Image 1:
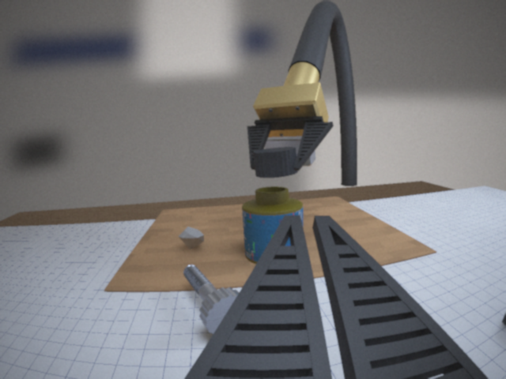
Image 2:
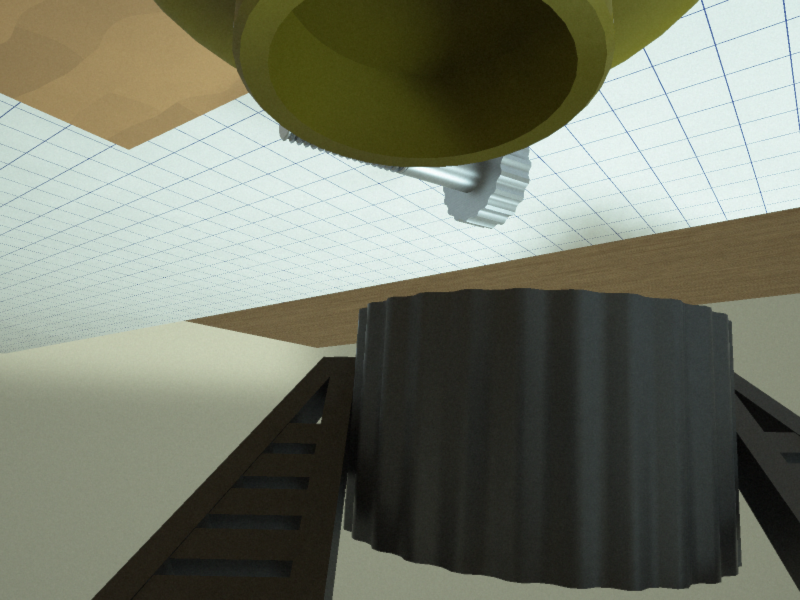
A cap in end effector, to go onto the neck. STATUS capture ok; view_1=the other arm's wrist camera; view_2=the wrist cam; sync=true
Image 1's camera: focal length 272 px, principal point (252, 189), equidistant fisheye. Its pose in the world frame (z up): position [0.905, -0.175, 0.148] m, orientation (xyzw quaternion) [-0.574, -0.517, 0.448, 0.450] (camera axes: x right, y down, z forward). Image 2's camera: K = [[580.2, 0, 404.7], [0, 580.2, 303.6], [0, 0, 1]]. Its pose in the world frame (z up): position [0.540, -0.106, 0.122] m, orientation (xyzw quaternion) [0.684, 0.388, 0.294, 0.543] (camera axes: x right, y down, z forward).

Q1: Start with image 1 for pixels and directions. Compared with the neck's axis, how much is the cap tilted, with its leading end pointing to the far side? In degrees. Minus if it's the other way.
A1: +2
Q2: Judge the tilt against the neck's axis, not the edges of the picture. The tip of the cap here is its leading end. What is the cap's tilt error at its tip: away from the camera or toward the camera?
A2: The tip is off by 2° away from the camera.
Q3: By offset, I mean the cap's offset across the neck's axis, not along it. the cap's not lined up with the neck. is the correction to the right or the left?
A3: to the left
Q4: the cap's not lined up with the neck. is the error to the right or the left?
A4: to the right
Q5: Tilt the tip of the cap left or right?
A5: Left
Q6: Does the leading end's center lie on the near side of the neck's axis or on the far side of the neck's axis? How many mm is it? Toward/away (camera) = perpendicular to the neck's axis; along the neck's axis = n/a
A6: near side, 24.2 mm
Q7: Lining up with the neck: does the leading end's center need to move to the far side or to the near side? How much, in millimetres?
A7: far side, 24.2 mm
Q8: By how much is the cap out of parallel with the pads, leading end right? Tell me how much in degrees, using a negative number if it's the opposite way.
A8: +2
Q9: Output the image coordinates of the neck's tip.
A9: (271, 189)
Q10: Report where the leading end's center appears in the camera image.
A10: (276, 173)
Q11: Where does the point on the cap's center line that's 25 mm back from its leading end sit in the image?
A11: (274, 150)
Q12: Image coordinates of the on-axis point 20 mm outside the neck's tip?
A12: (271, 172)
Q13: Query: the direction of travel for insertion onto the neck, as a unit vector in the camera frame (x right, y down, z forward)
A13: [0.05, 0.98, 0.19]
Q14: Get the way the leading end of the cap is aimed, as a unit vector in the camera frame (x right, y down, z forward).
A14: [0.11, 0.97, 0.23]
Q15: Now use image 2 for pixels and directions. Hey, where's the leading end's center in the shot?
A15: (532, 324)
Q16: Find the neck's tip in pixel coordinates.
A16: (421, 86)
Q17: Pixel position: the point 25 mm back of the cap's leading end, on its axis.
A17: (528, 520)
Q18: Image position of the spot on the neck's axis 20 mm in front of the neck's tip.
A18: (419, 259)
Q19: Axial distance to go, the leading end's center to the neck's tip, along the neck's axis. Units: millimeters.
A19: 22.5 mm
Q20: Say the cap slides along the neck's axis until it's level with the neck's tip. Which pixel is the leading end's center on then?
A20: (527, 170)
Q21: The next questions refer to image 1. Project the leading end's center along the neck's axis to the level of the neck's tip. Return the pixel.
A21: (277, 193)
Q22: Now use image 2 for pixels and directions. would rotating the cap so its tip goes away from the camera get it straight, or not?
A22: yes
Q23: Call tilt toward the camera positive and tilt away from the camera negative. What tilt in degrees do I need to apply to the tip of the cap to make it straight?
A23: -3°
